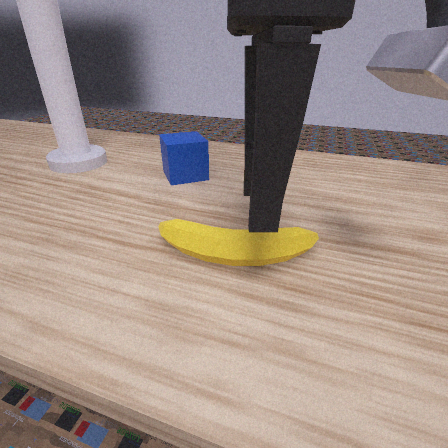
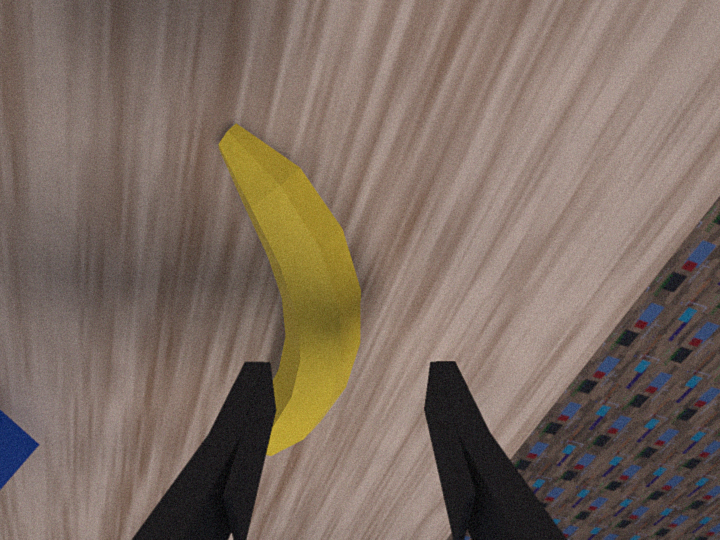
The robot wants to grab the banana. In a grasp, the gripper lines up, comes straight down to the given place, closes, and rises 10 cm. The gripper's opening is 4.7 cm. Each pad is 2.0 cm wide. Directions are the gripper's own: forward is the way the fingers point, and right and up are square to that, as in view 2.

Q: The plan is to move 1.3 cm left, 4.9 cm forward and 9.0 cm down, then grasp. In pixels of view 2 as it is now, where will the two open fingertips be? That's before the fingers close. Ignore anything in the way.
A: (281, 446) and (369, 445)

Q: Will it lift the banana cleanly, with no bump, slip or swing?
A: No.
